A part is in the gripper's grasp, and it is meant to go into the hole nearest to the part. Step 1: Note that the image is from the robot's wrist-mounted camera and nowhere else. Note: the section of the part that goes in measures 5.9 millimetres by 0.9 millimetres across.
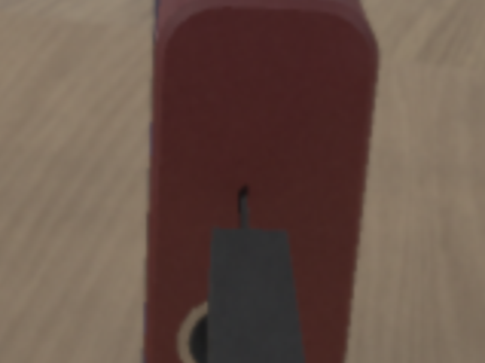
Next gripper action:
It's lined up and straight, so slide it straight in.

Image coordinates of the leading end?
(242, 209)

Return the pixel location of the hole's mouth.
(242, 201)

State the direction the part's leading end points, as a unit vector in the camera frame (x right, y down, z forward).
[-0.02, -0.32, 0.95]

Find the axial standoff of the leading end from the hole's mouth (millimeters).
2.4 mm

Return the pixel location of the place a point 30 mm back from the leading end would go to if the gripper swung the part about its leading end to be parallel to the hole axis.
(250, 325)

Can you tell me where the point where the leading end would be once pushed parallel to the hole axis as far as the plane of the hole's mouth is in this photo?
(242, 201)

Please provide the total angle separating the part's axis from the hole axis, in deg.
0.0 degrees
